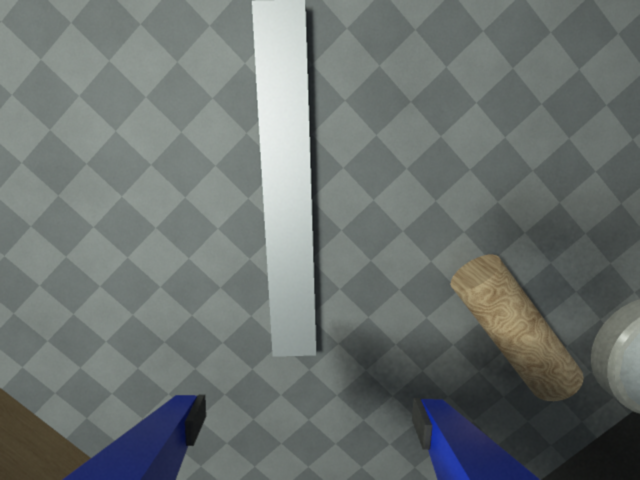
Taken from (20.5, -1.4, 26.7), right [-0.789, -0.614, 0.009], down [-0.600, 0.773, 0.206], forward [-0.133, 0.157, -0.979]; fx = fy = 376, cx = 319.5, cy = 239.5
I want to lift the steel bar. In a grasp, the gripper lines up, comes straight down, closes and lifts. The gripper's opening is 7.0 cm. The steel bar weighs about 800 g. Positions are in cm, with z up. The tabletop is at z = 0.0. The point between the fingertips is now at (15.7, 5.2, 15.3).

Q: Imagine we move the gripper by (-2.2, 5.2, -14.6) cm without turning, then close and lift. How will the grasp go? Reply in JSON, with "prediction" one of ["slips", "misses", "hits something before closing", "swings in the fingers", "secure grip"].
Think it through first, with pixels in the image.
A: Open fingertips: (247, 345) and (340, 346)
Their height above the table: 0.7 cm
Way in: clear.
The fingers overlap it by 0.7 cm from their tips.
Width at the pads: 3.2 cm
Once gripped, the pads press on it head-on.
Weight: about 800 g
Center of mass: (287, 194), 11.4 cm horizontally from the middle of where it's gripped
That's more twist than the pads can resist.
Answer: {"prediction": "swings in the fingers"}
